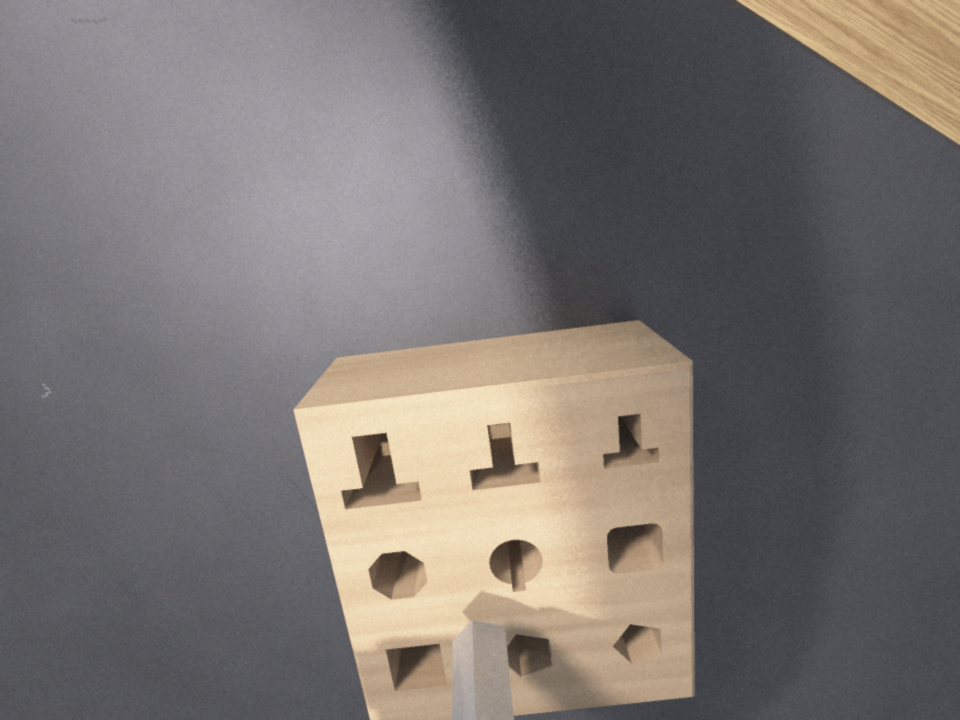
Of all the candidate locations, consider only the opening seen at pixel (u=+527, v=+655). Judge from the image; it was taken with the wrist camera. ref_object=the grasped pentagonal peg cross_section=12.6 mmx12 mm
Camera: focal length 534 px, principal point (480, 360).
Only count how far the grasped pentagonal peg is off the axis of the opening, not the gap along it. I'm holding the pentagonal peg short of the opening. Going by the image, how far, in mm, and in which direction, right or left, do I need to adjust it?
11 mm, right

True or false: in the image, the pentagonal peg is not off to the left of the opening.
False

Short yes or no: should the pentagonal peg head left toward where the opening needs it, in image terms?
No

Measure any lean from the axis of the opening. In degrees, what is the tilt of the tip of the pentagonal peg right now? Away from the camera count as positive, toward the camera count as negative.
-5°

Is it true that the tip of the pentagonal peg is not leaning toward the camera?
No

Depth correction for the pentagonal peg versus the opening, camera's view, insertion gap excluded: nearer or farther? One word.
farther

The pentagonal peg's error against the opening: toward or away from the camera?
Toward

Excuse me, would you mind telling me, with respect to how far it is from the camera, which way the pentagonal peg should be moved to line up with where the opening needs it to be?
Farther from the camera

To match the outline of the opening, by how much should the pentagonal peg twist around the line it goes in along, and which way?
Anticlockwise, 7°.
